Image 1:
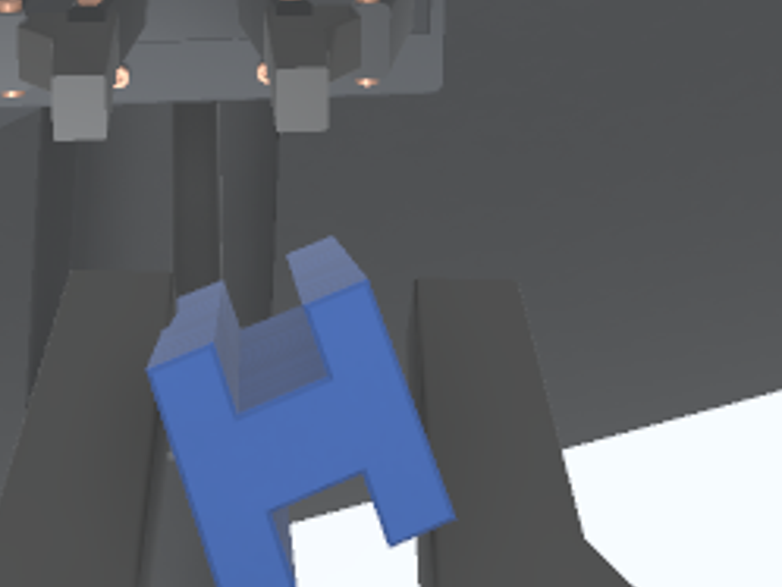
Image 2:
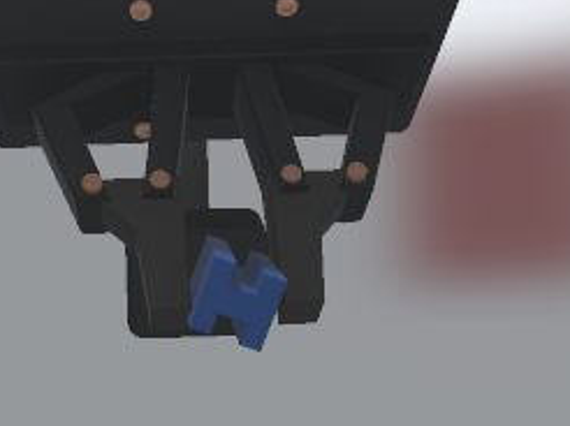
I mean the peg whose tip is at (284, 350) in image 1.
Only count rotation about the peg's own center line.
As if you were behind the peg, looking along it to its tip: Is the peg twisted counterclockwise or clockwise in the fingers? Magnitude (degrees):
counterclockwise, 22°
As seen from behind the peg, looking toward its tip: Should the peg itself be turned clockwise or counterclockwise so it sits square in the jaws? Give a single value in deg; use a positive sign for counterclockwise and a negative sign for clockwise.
-22
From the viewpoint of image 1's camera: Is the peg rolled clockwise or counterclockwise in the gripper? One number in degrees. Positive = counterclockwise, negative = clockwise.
22
